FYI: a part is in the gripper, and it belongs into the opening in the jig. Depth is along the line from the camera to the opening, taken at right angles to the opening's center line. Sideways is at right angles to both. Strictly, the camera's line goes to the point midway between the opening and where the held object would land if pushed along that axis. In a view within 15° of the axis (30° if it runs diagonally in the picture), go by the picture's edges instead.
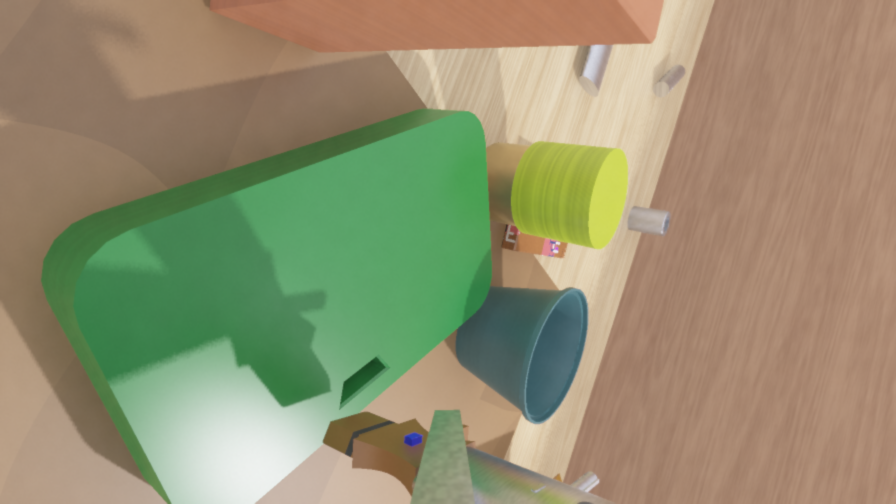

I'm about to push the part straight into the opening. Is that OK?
Not yet. Swing the part's rear end 6° down in the image and 8° away from the camera, pivoting on its tip. Twist it 26° counterclockwise, as seen from its rear end. Shift the part 11.3 mm up in the image and 6.2 mm away from the camera. Then push it straight in.

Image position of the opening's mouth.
(363, 378)

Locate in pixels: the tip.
(347, 424)

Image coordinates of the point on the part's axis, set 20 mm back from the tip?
(408, 451)

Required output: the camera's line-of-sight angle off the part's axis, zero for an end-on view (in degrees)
44

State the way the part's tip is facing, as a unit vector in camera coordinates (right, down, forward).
[-0.77, -0.06, 0.64]

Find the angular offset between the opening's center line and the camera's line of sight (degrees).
51

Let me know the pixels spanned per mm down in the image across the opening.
4.0

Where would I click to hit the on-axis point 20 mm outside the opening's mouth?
(422, 408)

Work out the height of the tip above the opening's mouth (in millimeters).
7.9

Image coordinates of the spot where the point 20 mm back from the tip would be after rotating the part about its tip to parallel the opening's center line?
(411, 464)

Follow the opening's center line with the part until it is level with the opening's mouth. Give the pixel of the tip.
(326, 411)
